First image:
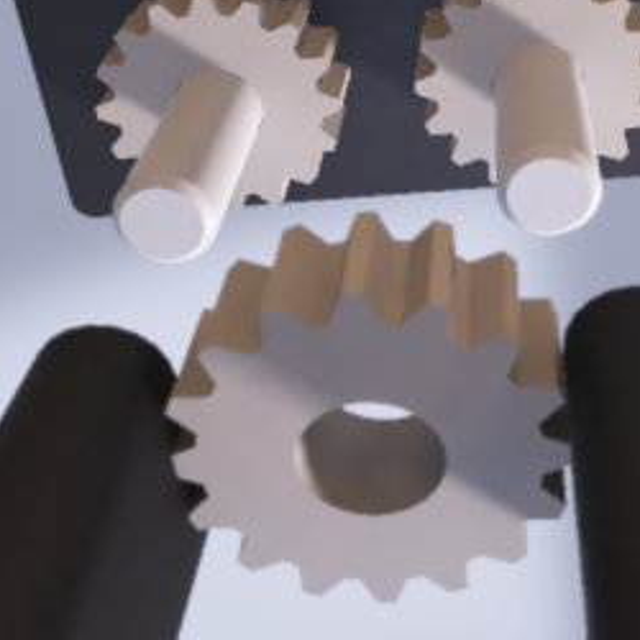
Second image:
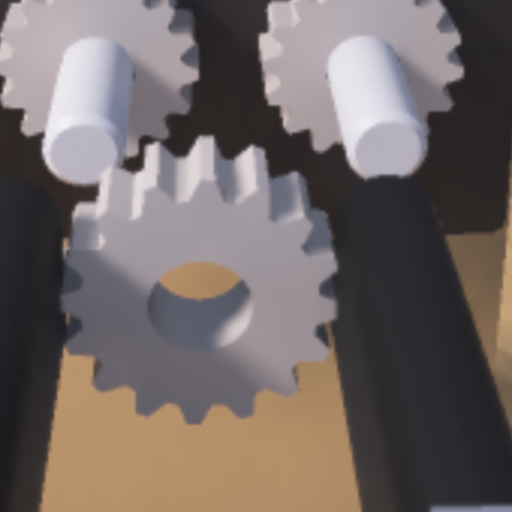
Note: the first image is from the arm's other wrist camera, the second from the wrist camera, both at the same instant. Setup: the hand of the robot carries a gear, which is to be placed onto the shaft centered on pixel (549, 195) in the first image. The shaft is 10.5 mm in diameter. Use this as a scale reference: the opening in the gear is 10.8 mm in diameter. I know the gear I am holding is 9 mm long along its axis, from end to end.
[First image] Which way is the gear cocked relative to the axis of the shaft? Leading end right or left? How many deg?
0°
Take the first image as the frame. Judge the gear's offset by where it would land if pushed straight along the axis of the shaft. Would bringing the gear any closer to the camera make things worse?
No
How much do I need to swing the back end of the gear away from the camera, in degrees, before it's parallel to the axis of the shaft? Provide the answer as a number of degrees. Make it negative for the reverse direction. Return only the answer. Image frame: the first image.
-1
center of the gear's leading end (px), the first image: [382, 367]
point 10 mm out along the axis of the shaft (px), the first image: [555, 256]
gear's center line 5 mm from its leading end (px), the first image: [376, 414]
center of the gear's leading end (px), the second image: [199, 257]
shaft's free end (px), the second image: [83, 154]
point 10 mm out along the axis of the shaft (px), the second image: [77, 194]
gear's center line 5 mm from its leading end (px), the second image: [199, 282]
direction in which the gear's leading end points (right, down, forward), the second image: [-0.04, -0.33, 0.94]
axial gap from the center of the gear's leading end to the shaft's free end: 23.2 mm
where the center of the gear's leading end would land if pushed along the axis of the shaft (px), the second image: [198, 154]
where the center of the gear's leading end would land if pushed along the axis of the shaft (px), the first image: [403, 205]
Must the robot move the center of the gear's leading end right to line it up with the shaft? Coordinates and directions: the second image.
no
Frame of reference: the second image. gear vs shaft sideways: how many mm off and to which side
14.5 mm, right
